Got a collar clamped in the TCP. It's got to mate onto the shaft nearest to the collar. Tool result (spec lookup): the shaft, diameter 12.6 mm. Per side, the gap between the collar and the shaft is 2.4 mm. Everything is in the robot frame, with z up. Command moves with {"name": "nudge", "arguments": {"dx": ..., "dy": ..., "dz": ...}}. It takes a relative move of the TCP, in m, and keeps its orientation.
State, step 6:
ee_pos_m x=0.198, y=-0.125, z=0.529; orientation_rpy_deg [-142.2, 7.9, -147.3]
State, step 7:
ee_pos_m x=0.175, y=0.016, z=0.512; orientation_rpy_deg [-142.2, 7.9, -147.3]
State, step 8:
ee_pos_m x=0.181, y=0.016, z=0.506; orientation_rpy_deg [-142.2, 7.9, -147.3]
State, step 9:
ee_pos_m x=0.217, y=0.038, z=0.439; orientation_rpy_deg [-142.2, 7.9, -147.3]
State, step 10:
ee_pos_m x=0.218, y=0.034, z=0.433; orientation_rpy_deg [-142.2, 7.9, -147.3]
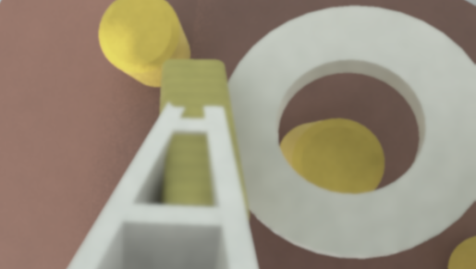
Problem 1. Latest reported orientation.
[-142.2, 7.9, -147.3]

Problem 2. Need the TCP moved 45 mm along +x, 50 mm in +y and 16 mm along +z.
{"name": "nudge", "arguments": {"dx": 0.045, "dy": 0.050, "dz": 0.016}}

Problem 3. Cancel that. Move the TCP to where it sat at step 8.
{"name": "nudge", "arguments": {"dx": -0.037, "dy": -0.018, "dz": 0.073}}
